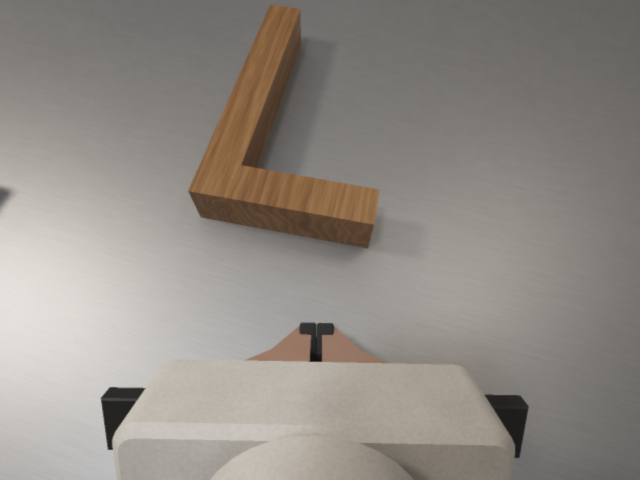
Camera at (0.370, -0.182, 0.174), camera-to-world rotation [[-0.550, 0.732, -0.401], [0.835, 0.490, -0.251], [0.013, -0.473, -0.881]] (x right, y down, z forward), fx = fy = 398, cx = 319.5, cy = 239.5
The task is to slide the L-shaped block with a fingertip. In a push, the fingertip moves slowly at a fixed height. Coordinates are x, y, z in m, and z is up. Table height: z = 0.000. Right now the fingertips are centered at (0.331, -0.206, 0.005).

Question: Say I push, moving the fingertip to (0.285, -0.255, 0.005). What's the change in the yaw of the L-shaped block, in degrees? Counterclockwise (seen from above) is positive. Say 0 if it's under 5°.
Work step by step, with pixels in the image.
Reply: The push goes from (316, 333) to (286, 204).
In the image, it goes mostly up.
The center of mass is at (269, 132). Projected to the push's height, it's at (270, 140).
The push's line passes through the center of mass.
Pushing up, through the center of mass, slides it with almost no turn.
Answer: 0
